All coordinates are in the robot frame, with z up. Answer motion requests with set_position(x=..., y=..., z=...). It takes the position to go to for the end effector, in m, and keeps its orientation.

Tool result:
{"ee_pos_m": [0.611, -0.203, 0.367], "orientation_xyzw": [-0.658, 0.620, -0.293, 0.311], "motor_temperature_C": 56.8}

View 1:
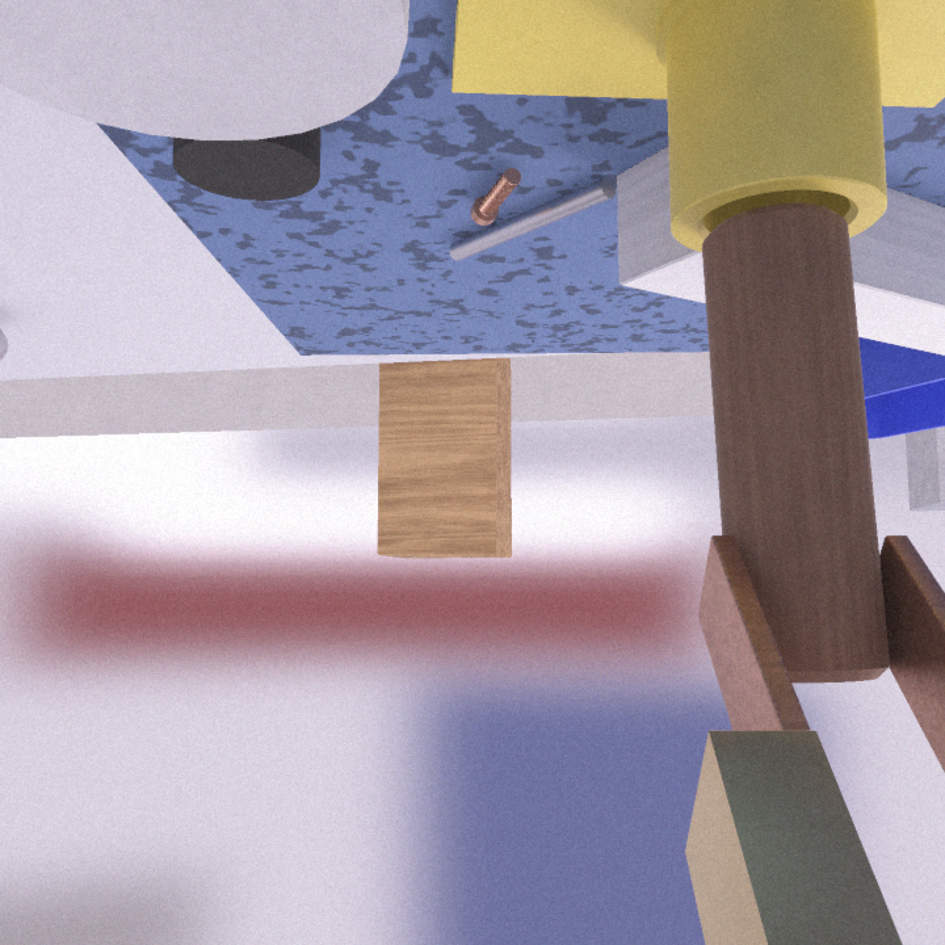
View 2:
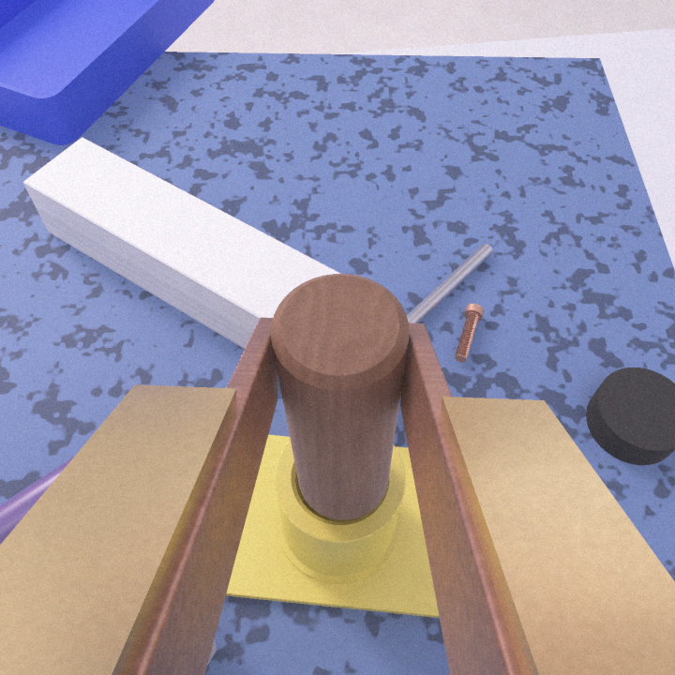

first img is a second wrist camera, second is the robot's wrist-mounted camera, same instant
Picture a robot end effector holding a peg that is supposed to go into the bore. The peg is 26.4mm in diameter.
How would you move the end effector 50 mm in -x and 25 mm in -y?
set_position(x=0.561, y=-0.228, z=0.367)

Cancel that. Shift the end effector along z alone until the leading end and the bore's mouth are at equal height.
set_position(x=0.611, y=-0.203, z=0.365)
